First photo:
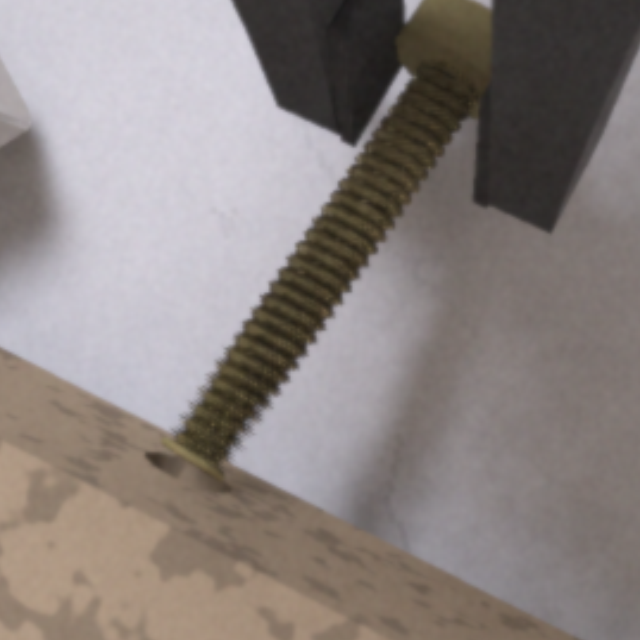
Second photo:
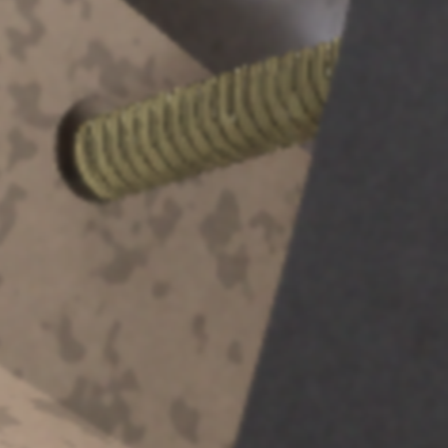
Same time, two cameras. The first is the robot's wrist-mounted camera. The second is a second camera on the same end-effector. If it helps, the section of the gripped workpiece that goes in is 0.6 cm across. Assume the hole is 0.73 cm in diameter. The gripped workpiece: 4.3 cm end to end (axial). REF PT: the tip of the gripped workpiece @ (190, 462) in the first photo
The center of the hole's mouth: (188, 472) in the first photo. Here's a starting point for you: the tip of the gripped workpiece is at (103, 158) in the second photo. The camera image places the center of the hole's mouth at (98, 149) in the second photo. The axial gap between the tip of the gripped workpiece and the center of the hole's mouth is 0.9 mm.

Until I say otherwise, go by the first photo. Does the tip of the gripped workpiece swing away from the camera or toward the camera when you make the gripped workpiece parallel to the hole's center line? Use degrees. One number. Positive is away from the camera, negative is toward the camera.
13
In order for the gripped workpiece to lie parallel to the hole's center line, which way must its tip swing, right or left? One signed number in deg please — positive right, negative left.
10
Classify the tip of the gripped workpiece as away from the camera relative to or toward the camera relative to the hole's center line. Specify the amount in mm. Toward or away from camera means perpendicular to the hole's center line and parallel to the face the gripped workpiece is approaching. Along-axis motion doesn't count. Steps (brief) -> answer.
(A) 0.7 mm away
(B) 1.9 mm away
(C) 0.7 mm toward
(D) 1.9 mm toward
The first photo: tip at (190, 462), hole at (188, 472)
The second photo: tip at (103, 158), hole at (98, 149)
Let g be the gap along the axis, d the offset away from the first photo's camera, and s the offset to the right in the first photo
s ≈ -0.1 mm
In the first photo it looks 0.7 mm out along the axis: 0.98 g + 0.22 d = 0.7
In the second photo it looks 0.6 mm across the axis (down is positive): -0.93 d + 0.36 s = 0.6
Solving: g = 0.9 mm, d = -0.7 mm
Final answer: C
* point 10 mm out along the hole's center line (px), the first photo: (241, 356)
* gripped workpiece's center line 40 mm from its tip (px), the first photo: (465, 59)
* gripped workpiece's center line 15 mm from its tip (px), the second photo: (287, 100)
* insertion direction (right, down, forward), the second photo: [-0.77, 0.11, 0.63]
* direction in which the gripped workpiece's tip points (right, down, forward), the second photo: [-0.87, 0.27, 0.41]
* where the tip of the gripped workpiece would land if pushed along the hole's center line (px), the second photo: (94, 159)
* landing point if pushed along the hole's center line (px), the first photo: (185, 473)
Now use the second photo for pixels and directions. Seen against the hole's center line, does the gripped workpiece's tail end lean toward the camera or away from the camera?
away
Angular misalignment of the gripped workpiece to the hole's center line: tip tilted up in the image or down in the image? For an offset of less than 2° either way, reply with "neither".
down
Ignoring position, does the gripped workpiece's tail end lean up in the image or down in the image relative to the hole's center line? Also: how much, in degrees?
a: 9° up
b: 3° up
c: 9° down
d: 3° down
a
